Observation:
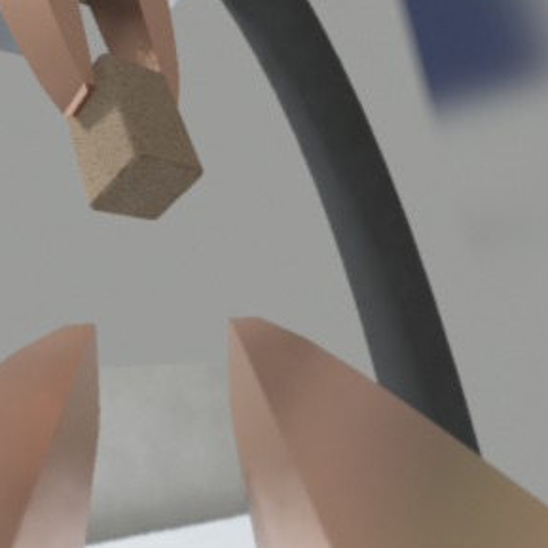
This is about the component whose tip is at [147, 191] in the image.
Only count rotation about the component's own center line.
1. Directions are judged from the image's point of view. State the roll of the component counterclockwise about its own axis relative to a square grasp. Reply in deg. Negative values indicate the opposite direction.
-4

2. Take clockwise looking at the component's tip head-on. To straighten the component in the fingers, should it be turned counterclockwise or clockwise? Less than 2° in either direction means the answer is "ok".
counterclockwise
